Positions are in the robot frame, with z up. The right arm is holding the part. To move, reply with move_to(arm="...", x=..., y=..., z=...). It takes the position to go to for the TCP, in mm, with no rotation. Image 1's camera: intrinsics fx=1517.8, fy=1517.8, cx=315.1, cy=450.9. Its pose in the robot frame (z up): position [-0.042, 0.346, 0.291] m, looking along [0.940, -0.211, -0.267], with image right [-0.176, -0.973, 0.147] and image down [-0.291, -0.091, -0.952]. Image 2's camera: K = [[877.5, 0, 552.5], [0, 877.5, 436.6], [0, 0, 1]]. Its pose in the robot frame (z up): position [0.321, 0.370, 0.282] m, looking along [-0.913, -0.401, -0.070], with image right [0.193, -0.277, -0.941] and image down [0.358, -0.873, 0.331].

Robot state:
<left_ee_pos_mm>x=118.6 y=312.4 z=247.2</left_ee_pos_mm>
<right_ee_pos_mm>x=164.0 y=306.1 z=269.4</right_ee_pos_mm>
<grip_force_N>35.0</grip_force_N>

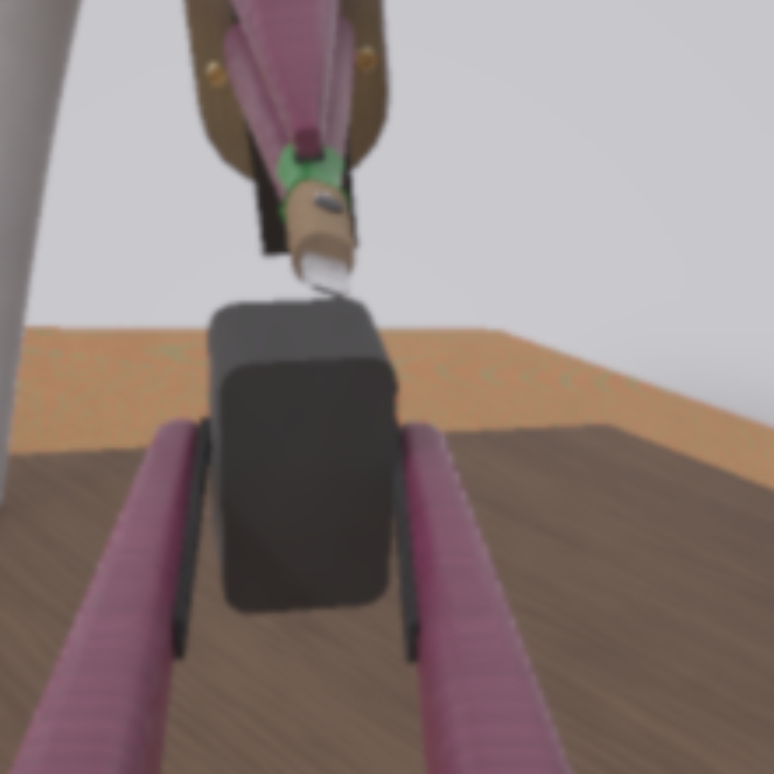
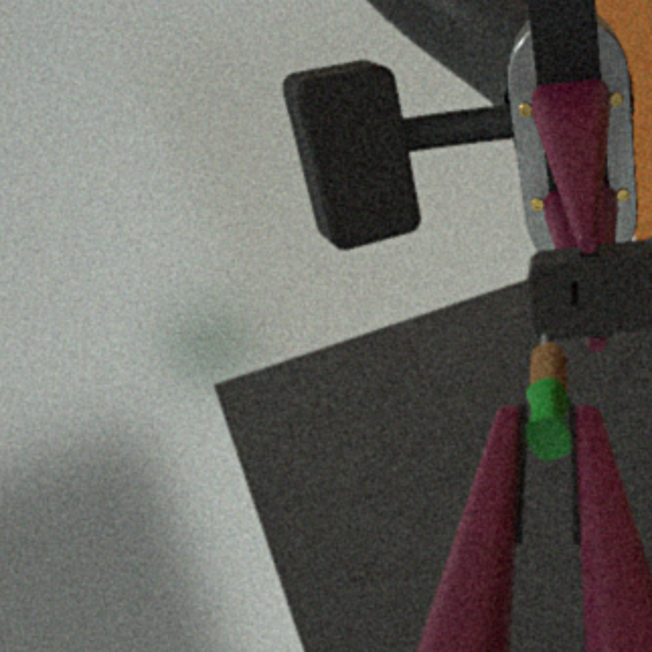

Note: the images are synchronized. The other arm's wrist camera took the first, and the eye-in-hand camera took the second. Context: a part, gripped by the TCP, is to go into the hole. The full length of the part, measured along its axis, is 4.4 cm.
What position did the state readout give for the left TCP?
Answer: x=118.6 y=312.4 z=247.2

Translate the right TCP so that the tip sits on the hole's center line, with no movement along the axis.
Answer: move_to(arm="right", x=165.7, y=312.2, z=261.4)
